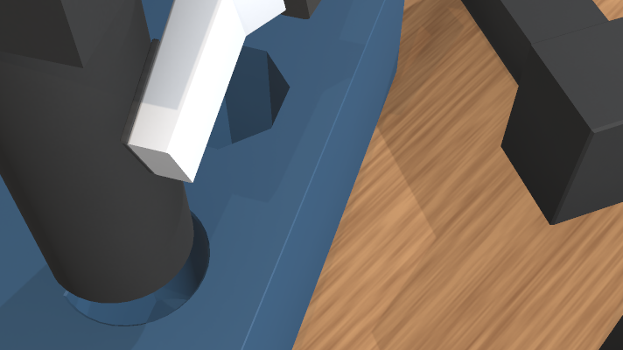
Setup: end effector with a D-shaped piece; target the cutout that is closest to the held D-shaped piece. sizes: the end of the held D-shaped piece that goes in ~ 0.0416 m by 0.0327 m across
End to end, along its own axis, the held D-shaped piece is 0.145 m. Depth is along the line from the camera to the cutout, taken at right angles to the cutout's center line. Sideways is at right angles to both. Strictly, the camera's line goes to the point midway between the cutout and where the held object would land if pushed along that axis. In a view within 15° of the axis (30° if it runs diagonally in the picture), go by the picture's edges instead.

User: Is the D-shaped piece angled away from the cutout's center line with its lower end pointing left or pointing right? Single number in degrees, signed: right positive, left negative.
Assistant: -0.6

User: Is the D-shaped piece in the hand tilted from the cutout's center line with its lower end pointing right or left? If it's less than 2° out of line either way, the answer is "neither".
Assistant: neither

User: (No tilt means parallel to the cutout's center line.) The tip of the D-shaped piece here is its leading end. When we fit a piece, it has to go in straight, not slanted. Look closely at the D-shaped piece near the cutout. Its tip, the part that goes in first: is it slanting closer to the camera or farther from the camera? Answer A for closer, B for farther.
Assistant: A

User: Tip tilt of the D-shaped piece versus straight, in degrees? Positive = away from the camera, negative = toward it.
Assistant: -1.5°

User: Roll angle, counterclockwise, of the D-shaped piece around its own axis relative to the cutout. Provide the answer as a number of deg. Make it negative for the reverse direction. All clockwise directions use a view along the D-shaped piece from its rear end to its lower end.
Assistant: +2.2

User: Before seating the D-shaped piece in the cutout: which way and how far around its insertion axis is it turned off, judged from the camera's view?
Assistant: counterclockwise 2.2°

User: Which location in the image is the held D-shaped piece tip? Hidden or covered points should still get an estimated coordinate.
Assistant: (120, 241)

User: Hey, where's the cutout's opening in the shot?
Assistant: (132, 256)

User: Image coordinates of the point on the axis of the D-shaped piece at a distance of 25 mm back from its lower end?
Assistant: (100, 187)

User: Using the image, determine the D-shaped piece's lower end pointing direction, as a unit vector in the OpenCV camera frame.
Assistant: [0.03, 0.54, 0.84]

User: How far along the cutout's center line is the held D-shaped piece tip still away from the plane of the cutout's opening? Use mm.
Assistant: 8.9 mm

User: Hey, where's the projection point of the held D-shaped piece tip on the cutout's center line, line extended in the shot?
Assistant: (126, 240)

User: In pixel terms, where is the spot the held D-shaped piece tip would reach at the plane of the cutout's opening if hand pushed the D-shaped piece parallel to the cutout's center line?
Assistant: (127, 257)
